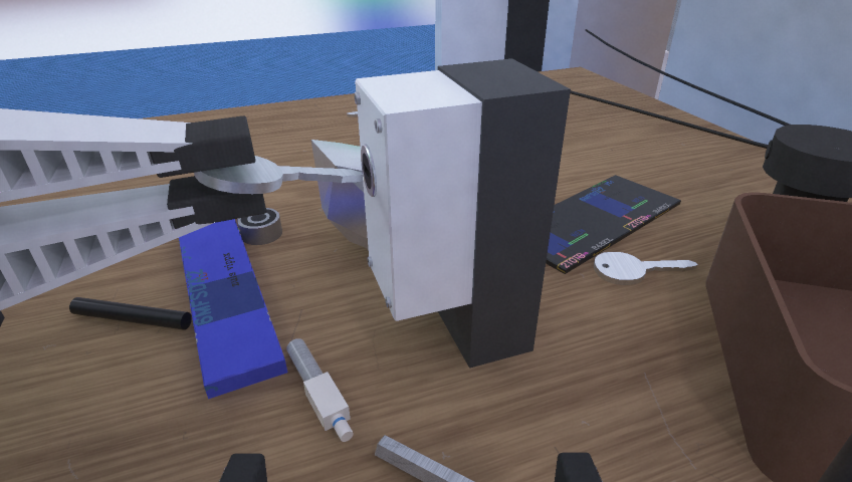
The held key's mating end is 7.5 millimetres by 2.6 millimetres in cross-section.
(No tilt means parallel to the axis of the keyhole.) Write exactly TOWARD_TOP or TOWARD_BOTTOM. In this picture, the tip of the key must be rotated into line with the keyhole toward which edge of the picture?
TOWARD_TOP

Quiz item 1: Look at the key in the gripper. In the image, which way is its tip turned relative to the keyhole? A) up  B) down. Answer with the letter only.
B

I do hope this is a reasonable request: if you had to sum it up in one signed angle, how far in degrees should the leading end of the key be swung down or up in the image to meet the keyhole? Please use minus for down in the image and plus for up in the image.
+10°

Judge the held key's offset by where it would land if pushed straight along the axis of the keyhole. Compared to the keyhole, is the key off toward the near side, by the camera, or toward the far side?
Toward the near side, 3 mm.

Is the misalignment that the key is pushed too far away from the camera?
No

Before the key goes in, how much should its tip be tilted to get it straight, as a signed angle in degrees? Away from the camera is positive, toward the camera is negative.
-16°

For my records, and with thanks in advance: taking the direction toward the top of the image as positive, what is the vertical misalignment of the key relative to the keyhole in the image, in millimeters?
-2 mm

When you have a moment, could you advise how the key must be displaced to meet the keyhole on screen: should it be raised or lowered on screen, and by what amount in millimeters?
Raised, 2 mm

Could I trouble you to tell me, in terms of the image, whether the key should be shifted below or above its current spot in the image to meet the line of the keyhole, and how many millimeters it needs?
Above, 2 mm
